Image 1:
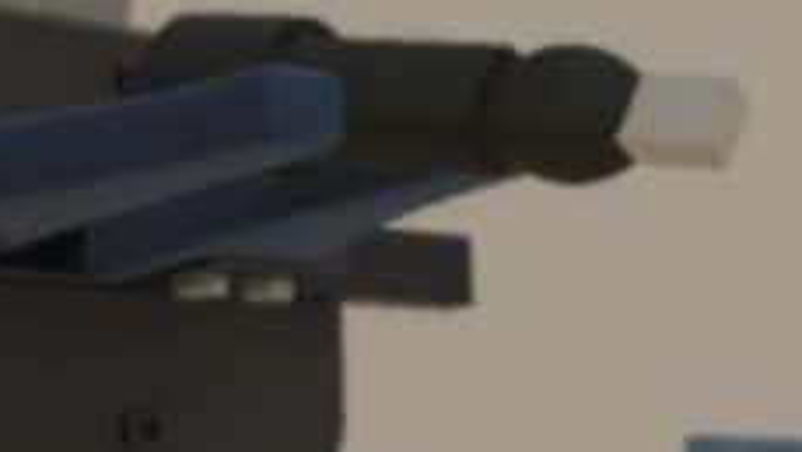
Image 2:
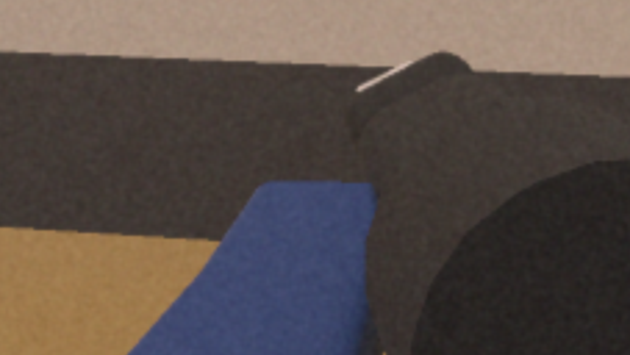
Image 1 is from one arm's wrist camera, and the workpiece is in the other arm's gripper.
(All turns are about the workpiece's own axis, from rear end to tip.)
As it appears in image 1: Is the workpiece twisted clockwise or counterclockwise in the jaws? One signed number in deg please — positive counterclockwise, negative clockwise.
-27
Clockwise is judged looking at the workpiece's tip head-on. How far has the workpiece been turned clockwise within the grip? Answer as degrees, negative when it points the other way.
27
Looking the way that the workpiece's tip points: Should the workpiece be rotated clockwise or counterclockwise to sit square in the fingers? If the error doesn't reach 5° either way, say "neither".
clockwise
